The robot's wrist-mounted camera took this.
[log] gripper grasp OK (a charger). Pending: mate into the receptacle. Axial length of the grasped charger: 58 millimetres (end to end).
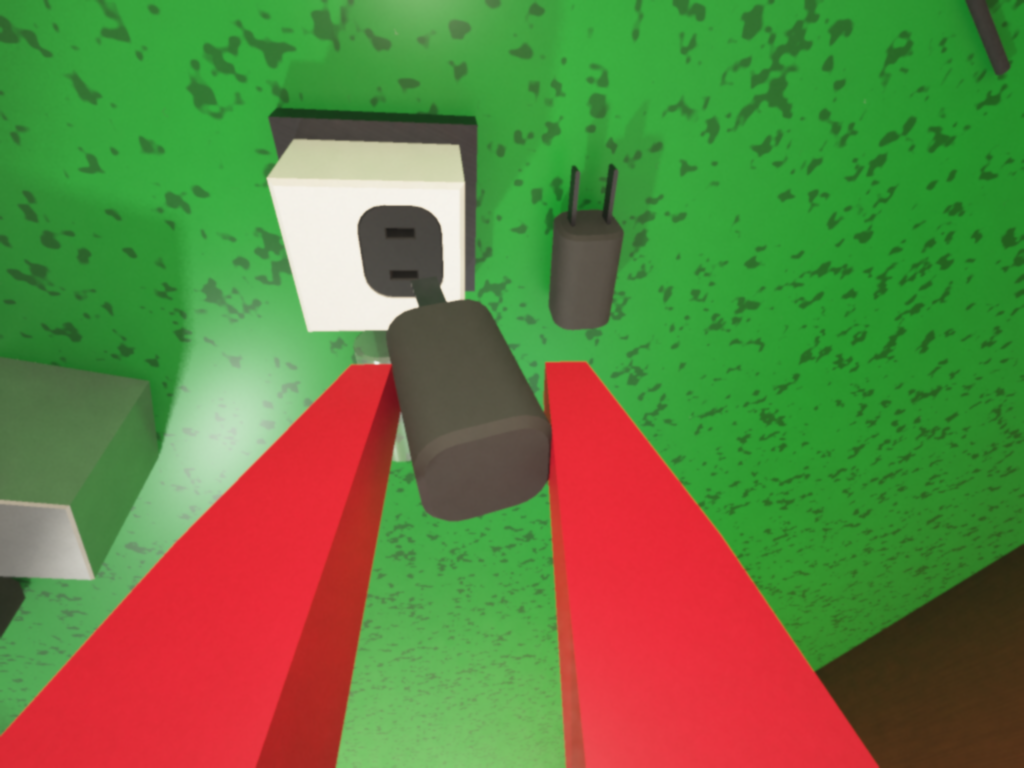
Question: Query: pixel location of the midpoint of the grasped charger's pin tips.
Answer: (427, 302)
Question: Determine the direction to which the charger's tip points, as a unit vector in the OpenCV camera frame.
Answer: [-0.31, -0.62, 0.72]
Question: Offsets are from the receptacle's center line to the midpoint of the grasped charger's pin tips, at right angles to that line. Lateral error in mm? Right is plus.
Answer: 7 mm
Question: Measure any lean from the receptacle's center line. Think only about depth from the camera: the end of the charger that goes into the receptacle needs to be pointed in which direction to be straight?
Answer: Toward the camera
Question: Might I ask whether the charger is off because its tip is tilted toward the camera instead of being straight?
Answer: No
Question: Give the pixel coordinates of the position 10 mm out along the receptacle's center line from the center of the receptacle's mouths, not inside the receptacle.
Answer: (400, 273)
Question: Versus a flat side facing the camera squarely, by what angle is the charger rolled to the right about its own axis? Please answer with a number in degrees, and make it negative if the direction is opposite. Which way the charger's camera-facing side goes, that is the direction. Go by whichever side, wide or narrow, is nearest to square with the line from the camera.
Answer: 9
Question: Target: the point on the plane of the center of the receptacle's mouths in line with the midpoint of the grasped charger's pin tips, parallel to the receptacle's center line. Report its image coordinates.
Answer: (427, 261)
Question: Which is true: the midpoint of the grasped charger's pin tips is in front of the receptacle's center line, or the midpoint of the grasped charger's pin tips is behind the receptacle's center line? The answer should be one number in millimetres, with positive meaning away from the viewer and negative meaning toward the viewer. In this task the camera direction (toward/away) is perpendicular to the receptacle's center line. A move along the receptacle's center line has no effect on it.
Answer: 1
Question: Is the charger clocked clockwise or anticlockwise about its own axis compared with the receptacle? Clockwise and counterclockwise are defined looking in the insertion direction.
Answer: anticlockwise
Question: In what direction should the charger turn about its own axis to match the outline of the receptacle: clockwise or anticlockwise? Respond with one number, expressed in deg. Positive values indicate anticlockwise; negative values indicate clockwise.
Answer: -5
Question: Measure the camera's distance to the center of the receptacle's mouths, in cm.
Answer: 14.1 cm
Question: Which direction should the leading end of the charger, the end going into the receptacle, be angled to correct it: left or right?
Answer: right
